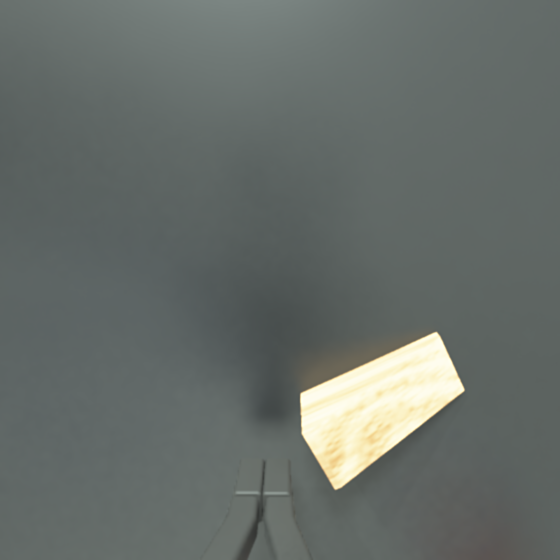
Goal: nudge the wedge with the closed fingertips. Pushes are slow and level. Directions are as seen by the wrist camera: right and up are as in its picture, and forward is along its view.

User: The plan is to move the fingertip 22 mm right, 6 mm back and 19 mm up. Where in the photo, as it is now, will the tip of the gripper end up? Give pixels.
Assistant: [328, 426]

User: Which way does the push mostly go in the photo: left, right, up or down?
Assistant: right

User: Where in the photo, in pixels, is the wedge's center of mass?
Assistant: [366, 410]

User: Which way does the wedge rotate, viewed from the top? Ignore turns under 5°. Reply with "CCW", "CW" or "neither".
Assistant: CW

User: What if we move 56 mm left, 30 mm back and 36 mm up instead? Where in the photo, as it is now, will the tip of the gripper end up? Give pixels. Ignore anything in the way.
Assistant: [64, 395]

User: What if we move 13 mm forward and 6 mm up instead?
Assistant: [266, 440]
